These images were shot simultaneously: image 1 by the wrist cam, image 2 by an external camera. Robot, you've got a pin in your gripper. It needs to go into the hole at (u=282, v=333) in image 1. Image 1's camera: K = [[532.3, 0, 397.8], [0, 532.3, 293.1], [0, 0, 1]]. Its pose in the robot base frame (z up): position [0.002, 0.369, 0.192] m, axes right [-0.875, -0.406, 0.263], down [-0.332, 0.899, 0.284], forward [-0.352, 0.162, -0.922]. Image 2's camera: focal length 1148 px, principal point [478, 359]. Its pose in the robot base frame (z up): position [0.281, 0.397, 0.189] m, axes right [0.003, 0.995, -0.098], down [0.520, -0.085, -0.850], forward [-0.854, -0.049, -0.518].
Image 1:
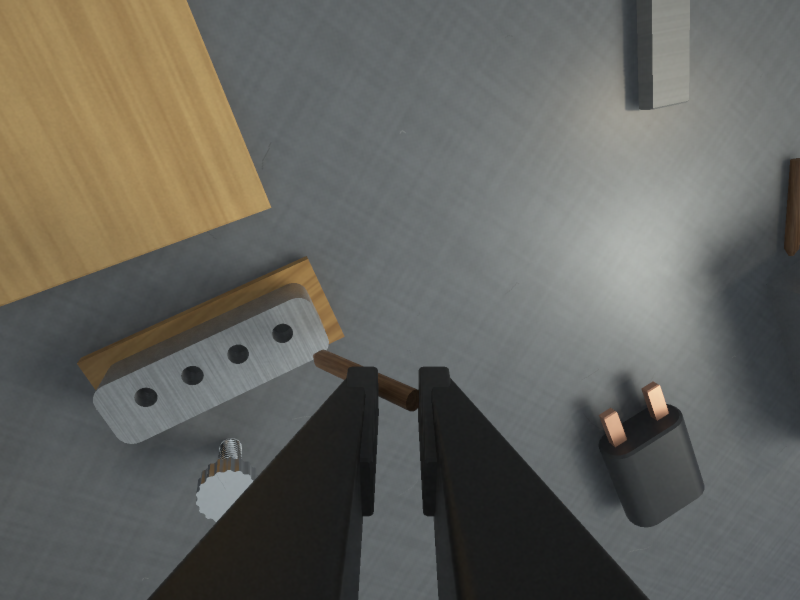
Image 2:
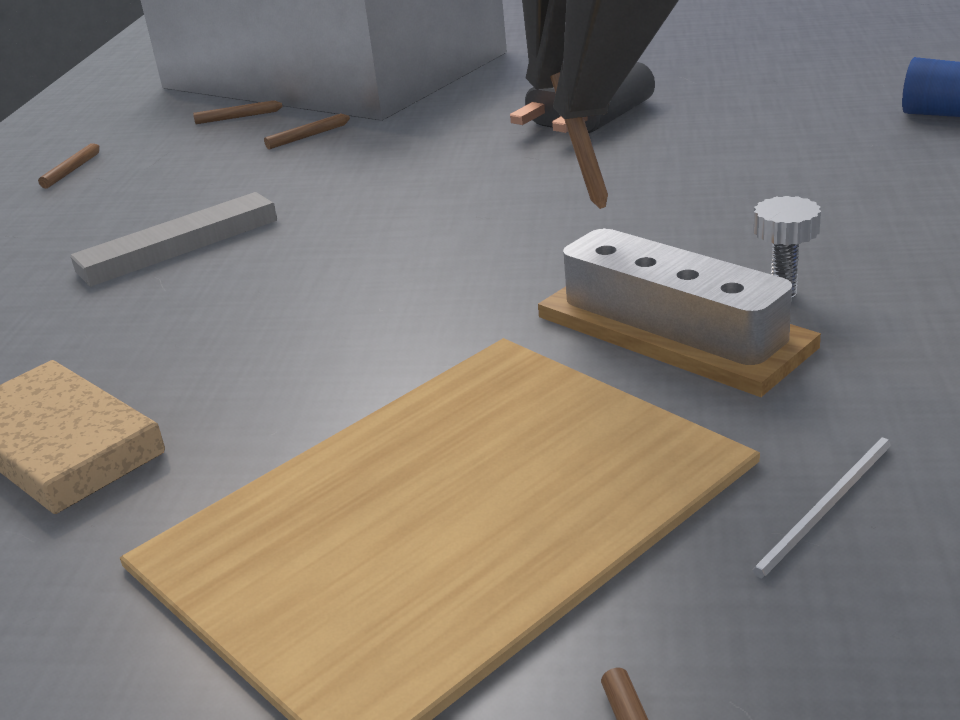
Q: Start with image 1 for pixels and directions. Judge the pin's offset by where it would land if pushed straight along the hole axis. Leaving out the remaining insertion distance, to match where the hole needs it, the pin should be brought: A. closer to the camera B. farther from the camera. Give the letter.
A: A
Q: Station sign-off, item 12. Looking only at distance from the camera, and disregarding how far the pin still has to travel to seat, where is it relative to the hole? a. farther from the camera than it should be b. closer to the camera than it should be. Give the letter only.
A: a
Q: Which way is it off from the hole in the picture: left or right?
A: Right
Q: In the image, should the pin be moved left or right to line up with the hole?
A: Left
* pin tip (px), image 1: [315, 355]
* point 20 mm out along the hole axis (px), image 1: [287, 359]
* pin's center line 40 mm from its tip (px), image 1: [408, 398]
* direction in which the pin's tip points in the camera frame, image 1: [-0.68, -0.17, 0.71]
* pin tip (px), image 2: [602, 208]
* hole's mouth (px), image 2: [605, 250]
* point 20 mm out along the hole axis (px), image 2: [603, 188]
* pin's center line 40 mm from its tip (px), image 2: [561, 79]
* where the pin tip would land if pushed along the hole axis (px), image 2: [604, 235]
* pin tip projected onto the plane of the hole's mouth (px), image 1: [312, 344]
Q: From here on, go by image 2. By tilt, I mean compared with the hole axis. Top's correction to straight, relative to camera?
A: 23° toward the camera.
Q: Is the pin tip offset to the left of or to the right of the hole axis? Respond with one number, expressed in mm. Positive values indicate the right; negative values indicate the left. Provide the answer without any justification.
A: -0.3
